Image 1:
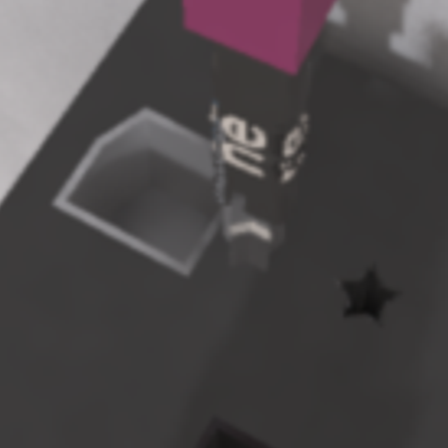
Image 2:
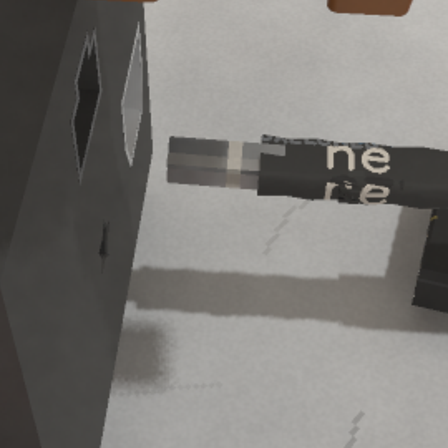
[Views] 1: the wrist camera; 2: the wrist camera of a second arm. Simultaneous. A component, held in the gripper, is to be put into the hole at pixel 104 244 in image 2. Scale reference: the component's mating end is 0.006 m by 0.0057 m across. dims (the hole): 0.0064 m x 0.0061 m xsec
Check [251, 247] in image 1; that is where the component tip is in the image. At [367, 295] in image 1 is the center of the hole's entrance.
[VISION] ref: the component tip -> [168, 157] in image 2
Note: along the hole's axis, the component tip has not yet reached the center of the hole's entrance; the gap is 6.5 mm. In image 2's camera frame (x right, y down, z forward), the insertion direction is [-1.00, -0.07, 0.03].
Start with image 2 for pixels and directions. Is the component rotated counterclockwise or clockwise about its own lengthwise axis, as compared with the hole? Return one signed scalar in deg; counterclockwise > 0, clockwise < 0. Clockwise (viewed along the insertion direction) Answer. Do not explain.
3
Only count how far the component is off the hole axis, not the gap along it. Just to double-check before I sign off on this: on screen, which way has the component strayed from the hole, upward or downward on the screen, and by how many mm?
Upward, 11.2 mm
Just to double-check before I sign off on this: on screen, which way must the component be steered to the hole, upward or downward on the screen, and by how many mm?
Downward, 11.2 mm
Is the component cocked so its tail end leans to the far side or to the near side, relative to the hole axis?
far side
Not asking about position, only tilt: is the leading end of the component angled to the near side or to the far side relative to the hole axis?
near side
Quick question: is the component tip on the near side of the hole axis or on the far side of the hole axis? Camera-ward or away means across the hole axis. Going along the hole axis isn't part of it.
far side
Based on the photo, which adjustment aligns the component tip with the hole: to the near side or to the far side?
near side
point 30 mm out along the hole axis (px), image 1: [397, 160]
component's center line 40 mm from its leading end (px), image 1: [264, 18]
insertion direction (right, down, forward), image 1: [-0.03, 0.43, 0.90]
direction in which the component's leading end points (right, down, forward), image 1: [-0.03, 0.45, 0.89]
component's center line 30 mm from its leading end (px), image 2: [408, 176]
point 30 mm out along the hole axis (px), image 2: [353, 262]
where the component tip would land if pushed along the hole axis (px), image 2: [116, 154]
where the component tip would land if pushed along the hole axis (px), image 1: [250, 273]
